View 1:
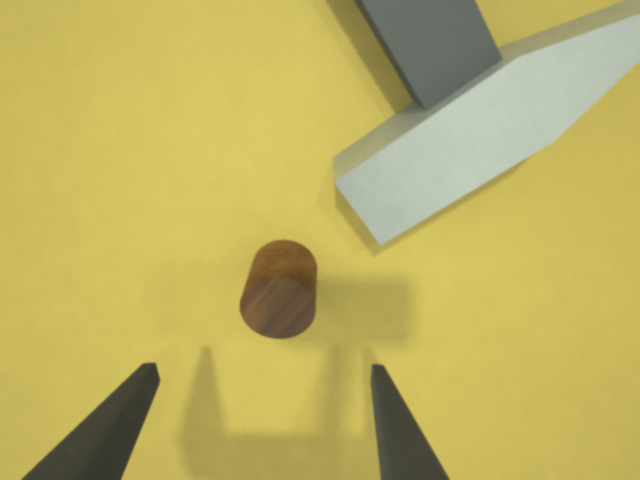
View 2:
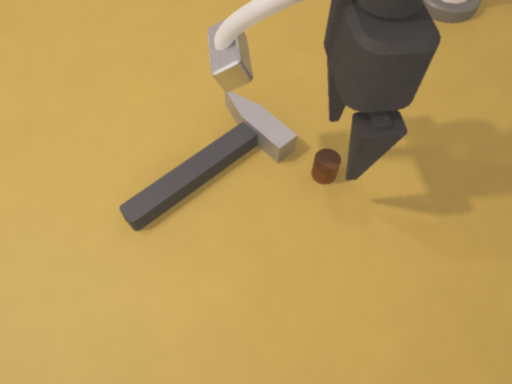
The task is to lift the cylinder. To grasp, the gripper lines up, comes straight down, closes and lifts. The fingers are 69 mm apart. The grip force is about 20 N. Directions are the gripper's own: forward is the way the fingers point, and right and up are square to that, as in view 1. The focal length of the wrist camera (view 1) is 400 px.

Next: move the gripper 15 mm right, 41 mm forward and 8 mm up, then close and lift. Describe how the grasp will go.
It's held firmly, and lifts cleanly.
